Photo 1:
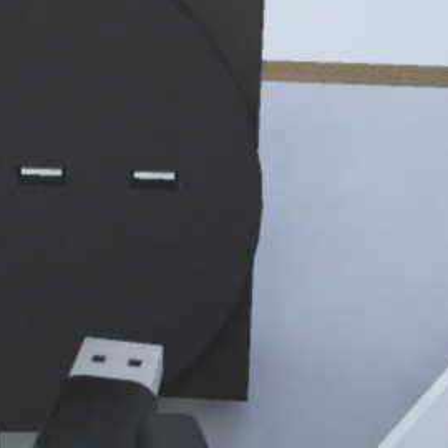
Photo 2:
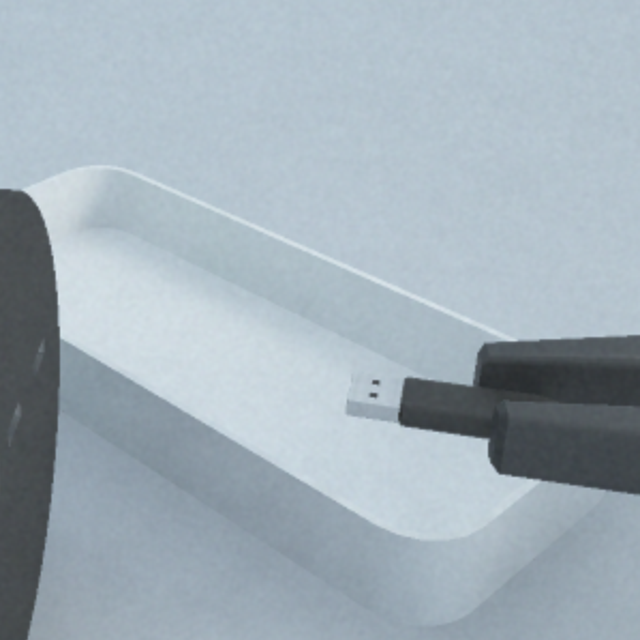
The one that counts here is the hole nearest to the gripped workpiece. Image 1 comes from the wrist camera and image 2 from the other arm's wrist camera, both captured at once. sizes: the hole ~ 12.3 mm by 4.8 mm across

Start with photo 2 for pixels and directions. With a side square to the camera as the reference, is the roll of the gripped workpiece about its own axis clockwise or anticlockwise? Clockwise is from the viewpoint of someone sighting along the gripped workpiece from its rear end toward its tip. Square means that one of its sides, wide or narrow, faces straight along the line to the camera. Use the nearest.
anticlockwise

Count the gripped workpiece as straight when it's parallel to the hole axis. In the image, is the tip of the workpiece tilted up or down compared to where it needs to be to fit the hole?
up

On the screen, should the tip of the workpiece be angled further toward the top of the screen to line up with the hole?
No

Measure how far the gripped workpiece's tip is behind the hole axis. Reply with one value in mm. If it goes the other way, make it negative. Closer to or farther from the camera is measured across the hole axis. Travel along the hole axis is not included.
-2.2

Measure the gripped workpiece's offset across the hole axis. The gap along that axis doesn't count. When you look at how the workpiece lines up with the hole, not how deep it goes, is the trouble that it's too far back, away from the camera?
No

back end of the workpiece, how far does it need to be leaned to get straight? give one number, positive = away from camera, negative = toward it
+6°

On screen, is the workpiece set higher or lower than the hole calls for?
lower

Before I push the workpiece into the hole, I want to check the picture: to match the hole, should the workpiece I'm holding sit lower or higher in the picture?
higher

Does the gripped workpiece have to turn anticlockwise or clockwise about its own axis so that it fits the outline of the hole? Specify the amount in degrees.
0°
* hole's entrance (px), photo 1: (154, 180)
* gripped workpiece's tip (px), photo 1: (123, 354)
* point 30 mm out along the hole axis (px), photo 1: (150, 232)
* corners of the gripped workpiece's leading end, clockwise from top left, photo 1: (85, 336), (163, 345), (162, 372), (85, 363)
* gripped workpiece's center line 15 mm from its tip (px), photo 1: (103, 413)
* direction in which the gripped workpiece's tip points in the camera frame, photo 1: [0.20, -0.19, 0.96]
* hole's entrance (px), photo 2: (38, 358)
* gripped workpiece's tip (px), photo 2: (349, 393)
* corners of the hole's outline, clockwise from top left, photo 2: (43, 337), (44, 353), (33, 380), (33, 364)
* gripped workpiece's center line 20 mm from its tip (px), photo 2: (437, 406)
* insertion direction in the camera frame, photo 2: [-0.97, -0.07, 0.21]
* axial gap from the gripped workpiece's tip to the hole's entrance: 75.2 mm
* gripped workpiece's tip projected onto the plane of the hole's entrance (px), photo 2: (36, 364)
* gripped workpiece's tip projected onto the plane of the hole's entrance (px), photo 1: (143, 180)

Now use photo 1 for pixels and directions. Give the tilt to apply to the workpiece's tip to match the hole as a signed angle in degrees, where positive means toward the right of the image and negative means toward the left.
-7°

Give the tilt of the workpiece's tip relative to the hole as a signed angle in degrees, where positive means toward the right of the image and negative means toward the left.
+7°
